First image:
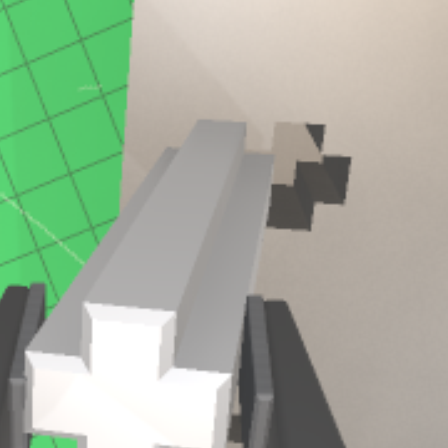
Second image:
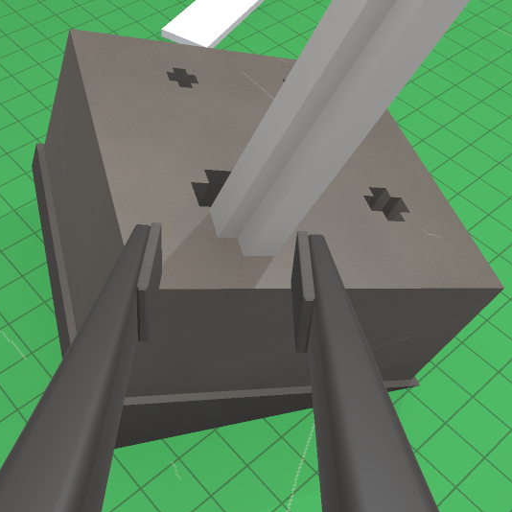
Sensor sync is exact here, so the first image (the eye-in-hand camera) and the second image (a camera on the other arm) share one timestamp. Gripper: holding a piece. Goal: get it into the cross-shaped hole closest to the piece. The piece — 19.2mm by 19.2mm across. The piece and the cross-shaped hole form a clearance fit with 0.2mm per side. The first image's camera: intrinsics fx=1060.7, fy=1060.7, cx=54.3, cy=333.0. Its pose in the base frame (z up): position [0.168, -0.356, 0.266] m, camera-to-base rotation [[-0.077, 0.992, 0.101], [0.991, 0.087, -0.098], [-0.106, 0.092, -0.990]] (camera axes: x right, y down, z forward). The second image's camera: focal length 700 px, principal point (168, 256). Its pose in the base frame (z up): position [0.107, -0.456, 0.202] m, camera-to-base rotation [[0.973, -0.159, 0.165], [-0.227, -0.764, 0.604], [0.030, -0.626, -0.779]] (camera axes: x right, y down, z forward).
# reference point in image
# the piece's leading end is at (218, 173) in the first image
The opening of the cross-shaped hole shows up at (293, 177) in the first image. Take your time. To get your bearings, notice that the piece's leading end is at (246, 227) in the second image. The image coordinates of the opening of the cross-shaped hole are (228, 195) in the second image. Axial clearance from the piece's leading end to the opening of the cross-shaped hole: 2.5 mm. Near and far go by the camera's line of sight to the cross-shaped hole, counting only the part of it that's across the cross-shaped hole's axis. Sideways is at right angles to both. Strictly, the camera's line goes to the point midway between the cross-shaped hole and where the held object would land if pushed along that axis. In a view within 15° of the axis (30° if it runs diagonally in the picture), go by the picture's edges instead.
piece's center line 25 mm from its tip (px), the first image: (205, 205)
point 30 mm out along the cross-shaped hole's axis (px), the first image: (309, 219)
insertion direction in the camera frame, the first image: [0.12, -0.36, 0.93]
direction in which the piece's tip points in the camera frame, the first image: [0.23, -0.35, 0.91]
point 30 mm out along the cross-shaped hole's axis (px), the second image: (273, 105)
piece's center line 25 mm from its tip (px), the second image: (291, 160)
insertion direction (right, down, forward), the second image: [-0.29, 0.65, 0.71]
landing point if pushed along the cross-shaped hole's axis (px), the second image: (242, 233)
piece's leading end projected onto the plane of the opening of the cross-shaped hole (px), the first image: (218, 170)
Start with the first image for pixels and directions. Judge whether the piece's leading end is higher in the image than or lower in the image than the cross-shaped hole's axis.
higher
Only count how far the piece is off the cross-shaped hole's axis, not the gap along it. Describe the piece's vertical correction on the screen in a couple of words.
Move it down
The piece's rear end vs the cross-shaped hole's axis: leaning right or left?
left
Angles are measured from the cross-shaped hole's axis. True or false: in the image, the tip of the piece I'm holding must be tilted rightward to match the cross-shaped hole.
False
